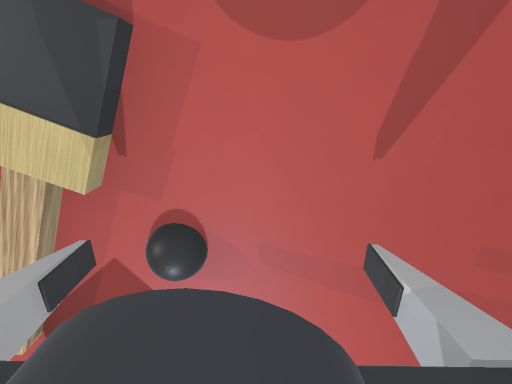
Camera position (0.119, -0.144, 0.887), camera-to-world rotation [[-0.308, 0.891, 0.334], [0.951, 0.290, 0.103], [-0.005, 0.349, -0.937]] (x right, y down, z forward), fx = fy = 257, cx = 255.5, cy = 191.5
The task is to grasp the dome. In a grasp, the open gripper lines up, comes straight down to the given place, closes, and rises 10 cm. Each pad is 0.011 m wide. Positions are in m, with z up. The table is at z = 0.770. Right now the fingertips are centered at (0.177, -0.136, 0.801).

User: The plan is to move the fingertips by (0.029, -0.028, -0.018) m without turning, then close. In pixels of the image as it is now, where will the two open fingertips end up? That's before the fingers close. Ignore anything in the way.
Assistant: (52, 264) and (271, 267)

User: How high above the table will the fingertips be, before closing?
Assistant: 0.013 m

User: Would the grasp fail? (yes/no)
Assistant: yes

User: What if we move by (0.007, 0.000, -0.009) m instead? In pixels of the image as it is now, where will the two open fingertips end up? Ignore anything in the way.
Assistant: (104, 254) and (349, 257)
